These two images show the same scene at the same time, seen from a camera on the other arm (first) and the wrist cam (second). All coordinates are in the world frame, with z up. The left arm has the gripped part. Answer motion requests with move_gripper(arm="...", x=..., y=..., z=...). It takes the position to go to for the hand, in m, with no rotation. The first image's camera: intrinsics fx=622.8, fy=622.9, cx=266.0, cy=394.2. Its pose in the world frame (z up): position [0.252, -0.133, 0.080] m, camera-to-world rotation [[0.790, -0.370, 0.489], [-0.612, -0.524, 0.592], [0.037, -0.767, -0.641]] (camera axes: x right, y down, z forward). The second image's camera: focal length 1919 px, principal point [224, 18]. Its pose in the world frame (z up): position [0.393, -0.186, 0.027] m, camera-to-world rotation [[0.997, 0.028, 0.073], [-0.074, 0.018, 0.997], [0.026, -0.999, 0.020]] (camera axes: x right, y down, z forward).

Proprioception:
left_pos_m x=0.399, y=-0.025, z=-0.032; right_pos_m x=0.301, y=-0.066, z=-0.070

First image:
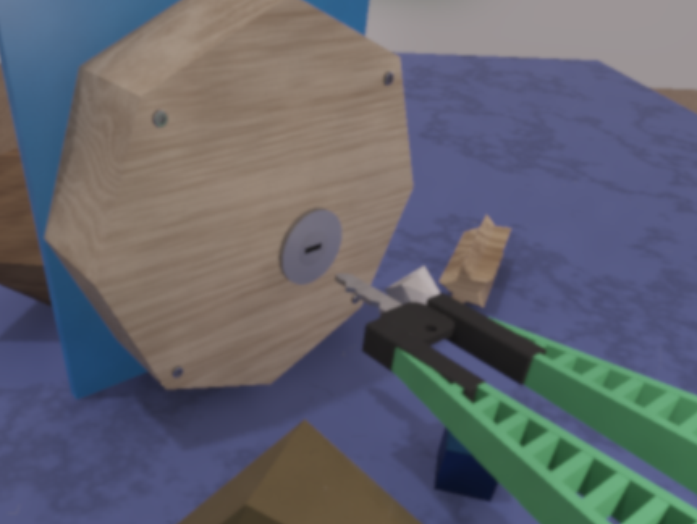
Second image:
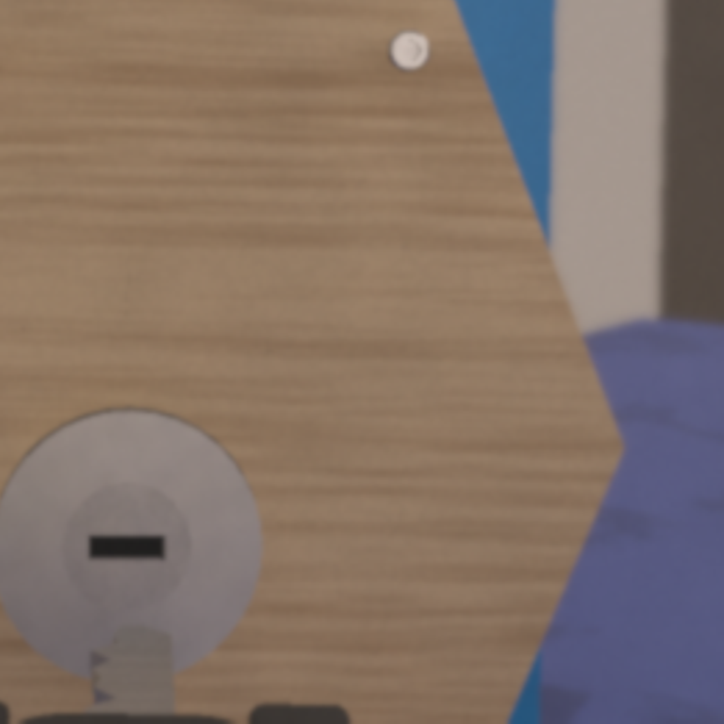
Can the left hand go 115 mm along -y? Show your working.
Now at x=0.399, y=-0.025, z=-0.032
Move by x=0.000, y=-0.115, z=0.000
x: 0.399 + 0.000 = 0.399
y: -0.025 - 0.115 = -0.140
z: -0.032 + 0.000 = -0.032
So: move_gripper(arm="left", x=0.399, y=-0.140, z=-0.032)
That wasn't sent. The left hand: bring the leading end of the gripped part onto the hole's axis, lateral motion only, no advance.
move_gripper(arm="left", x=0.399, y=-0.025, z=-0.027)
